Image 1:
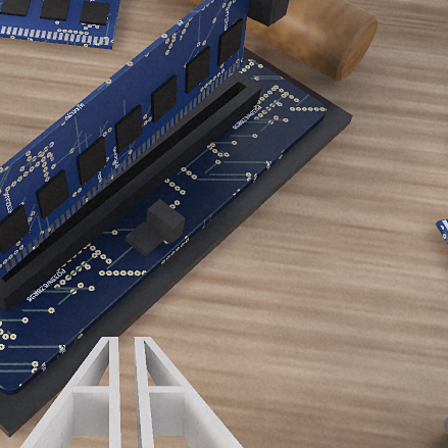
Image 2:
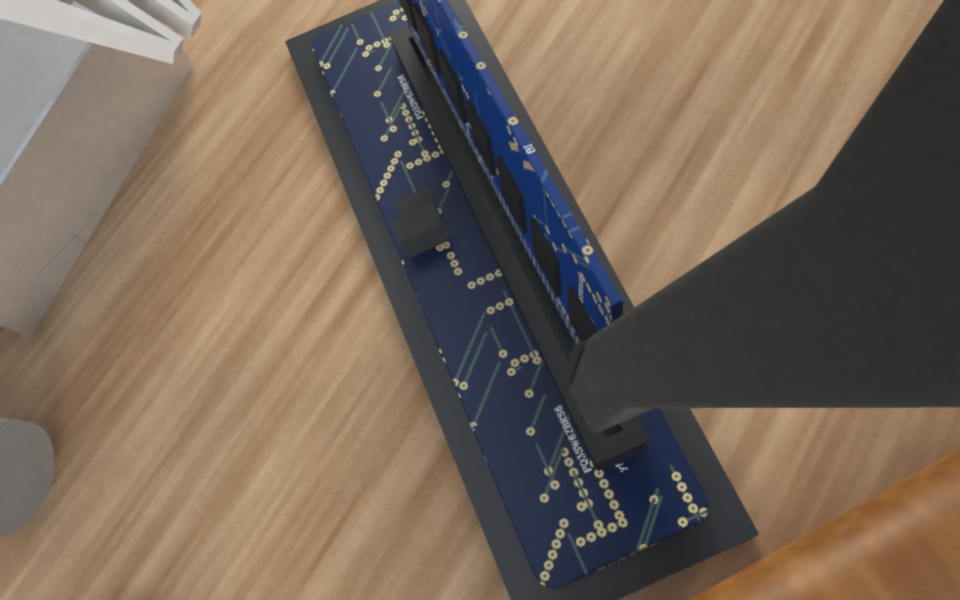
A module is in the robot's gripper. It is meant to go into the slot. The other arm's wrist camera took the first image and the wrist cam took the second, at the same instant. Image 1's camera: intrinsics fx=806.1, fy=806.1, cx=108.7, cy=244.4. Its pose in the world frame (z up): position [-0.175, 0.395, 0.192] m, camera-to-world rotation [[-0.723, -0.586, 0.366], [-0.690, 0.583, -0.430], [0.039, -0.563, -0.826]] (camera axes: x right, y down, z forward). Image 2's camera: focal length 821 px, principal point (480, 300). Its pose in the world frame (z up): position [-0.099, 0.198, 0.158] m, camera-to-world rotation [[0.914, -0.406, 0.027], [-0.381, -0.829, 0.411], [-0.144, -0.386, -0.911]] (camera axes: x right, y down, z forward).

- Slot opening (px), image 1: (133, 172)
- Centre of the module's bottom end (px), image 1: (128, 162)
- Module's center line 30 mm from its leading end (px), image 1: (124, 86)
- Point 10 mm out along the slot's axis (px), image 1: (135, 148)
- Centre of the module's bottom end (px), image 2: (498, 189)
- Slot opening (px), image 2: (501, 209)
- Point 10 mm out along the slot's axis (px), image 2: (495, 184)
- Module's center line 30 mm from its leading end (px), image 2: (479, 80)
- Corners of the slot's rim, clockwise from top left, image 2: (409, 41), (423, 35), (620, 425), (603, 433)
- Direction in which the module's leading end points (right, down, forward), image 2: [0.12, 0.47, 0.87]
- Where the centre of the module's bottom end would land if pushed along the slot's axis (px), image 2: (501, 202)
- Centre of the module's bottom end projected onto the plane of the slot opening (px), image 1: (127, 174)

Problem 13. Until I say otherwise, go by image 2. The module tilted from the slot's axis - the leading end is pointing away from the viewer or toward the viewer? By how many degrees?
Toward, 5°

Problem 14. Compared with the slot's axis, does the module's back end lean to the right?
Yes

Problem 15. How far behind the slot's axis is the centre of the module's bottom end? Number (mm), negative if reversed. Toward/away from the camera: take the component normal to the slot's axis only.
+1.8

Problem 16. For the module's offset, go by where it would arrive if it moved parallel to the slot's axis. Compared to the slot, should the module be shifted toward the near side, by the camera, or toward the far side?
Toward the near side, 1.8 mm.

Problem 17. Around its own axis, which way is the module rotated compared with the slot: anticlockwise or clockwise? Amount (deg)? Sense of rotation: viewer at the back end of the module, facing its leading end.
0°

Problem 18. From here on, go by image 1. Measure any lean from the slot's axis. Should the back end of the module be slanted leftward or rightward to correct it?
It should be slanted rightward.
